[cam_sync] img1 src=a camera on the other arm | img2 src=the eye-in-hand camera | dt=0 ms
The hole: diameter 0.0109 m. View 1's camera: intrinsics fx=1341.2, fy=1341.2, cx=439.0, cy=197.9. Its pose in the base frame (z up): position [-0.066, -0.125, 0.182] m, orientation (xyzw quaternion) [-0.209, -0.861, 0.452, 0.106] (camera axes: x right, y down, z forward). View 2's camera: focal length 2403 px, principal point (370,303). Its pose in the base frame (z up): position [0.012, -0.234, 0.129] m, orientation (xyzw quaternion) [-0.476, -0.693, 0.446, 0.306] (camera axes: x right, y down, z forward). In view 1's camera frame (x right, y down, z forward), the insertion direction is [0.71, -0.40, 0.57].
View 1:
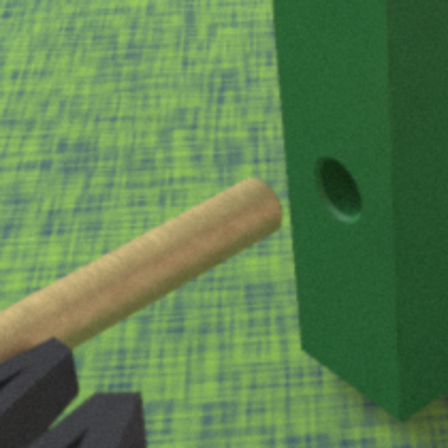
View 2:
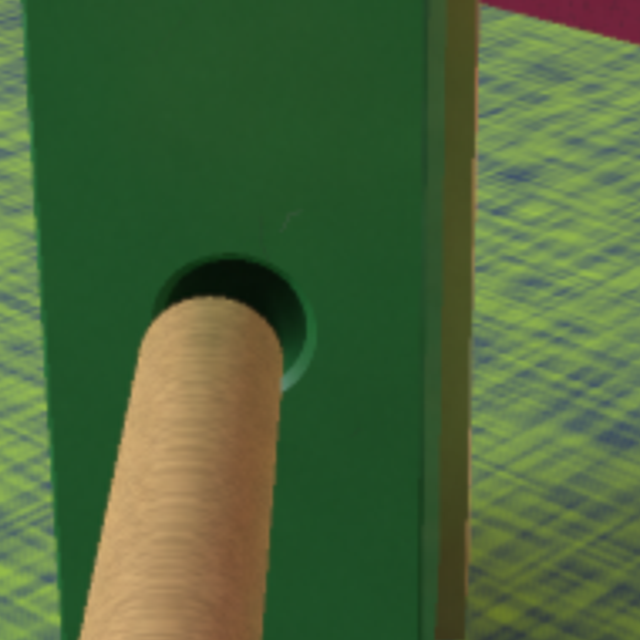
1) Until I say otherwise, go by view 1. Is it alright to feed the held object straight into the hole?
No. Tilt the held object's rear end 3° away from the camera, pivoting on its tip. Shift the held object 3.6 mm down in the image and 3.7 mm away from the camera. Then push it straight in.
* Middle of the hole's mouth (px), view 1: (337,189)
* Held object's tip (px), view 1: (265,202)
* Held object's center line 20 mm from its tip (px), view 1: (168,257)
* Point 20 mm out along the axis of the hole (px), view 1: (244,238)
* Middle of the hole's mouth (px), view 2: (233,329)
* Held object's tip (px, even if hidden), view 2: (212,357)
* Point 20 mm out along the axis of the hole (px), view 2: (199,455)
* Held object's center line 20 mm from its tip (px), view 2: (192,496)
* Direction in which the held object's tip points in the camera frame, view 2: [0.00, -0.40, 0.92]
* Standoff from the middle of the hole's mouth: 15.5 mm
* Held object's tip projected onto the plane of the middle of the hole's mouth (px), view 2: (237,266)
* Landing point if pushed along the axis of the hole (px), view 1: (337,165)
